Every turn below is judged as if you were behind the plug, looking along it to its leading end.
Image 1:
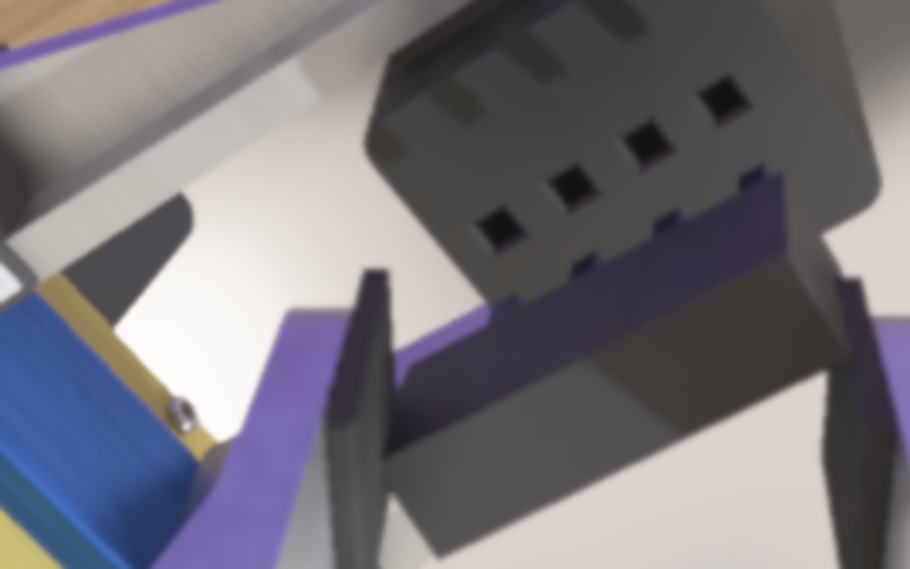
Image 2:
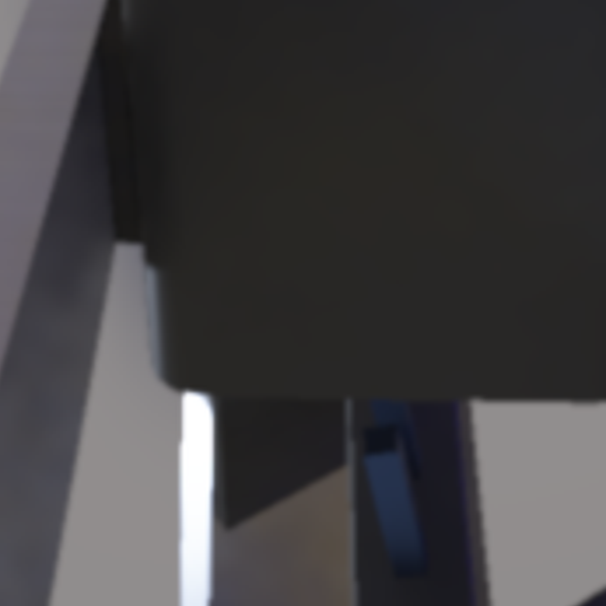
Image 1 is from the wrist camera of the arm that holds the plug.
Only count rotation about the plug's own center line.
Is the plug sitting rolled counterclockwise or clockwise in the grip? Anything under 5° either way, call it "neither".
Counterclockwise
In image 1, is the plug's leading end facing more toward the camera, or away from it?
Away
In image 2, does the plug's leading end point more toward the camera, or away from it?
Toward
